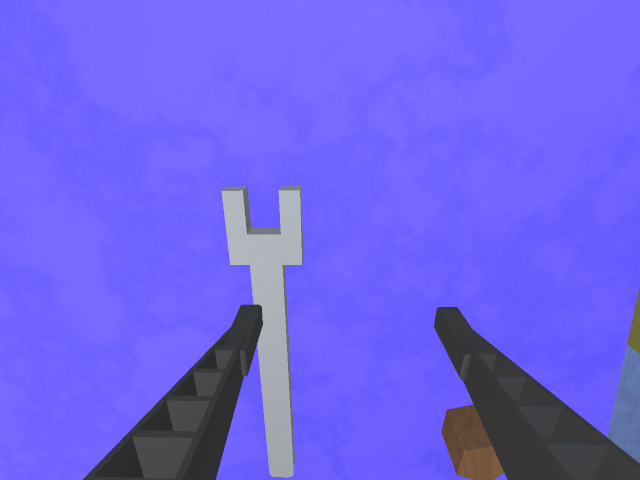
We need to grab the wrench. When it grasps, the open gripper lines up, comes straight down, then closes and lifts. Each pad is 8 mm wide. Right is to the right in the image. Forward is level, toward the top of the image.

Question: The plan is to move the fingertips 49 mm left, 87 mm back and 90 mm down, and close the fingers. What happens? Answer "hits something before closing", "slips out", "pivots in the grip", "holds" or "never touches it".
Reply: holds

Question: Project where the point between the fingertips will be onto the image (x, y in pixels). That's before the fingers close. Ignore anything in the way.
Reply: (273, 343)
